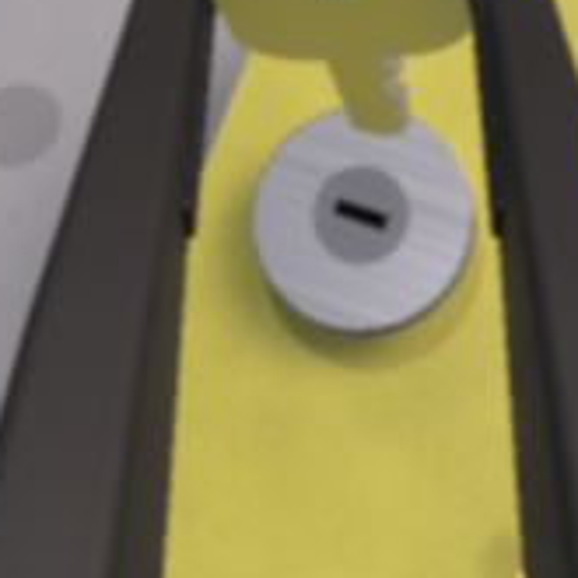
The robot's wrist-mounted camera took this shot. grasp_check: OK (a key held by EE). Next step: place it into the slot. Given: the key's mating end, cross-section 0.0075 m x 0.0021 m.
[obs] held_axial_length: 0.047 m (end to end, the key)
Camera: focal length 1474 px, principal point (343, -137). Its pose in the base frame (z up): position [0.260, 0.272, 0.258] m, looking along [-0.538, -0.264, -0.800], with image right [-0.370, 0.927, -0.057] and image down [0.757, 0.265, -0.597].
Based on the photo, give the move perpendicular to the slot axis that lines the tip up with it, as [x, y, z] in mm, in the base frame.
[5.4, -7.2, -1.4]
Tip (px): (389, 126)
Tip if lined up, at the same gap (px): (313, 153)
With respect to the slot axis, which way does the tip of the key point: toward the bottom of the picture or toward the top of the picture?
Down
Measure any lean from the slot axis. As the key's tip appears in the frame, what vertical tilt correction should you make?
Tip tilted up
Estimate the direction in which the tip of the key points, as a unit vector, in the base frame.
[-0.15, 0.03, -0.99]
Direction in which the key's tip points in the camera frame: [0.14, 0.49, 0.86]
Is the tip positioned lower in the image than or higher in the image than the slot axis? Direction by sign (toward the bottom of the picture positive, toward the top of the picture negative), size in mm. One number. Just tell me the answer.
-3
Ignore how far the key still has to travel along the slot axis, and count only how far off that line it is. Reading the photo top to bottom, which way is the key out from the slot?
Toward the top
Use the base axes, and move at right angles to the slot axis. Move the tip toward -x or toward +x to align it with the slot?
+x
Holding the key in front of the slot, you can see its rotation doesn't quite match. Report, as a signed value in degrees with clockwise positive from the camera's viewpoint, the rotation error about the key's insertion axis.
-21 degrees
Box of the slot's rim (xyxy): [332, 197, 390, 231]
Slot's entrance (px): (360, 214)
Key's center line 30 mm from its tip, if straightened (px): (352, 54)
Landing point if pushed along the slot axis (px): (423, 192)
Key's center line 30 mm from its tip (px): (353, 22)
